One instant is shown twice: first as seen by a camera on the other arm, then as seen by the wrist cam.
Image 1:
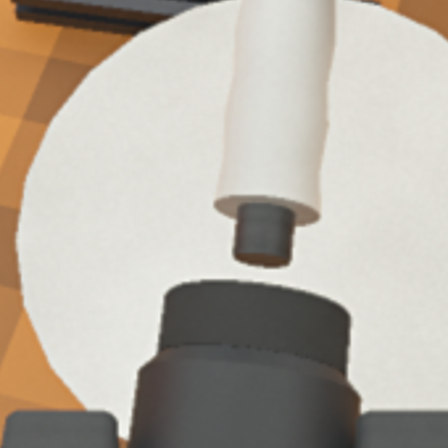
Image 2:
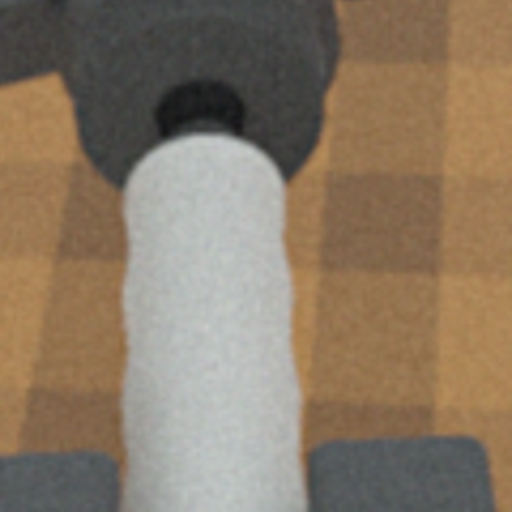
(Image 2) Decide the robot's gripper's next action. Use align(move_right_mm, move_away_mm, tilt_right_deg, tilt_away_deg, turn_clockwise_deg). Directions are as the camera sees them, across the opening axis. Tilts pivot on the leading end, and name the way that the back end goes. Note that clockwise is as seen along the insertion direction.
align(-0.1, 0.0, 0, 0, 0)
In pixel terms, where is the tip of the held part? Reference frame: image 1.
x=261, y=260
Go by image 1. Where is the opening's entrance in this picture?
x=258, y=303
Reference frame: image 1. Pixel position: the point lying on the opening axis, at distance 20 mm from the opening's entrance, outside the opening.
x=278, y=108
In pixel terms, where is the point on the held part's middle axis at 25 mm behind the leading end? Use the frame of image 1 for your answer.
x=286, y=27
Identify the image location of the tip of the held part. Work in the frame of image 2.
x=203, y=154
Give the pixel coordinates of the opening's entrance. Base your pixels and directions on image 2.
x=200, y=116
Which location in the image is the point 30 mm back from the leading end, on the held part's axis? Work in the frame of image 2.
x=213, y=481
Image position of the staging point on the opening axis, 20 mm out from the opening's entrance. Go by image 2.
x=206, y=312
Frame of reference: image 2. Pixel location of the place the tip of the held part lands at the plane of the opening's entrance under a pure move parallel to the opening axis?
x=202, y=116
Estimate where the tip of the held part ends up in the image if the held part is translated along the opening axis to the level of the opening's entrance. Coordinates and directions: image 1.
x=256, y=303
